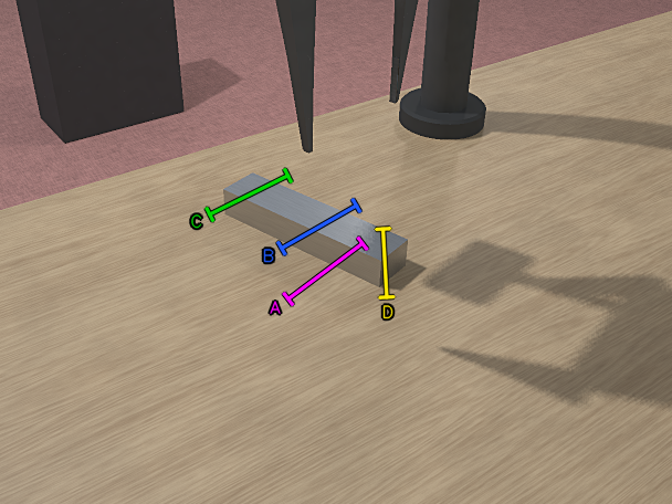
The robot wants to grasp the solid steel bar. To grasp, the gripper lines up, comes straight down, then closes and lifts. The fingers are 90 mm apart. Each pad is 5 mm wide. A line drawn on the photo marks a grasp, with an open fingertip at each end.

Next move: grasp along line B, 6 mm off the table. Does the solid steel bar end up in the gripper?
Yes
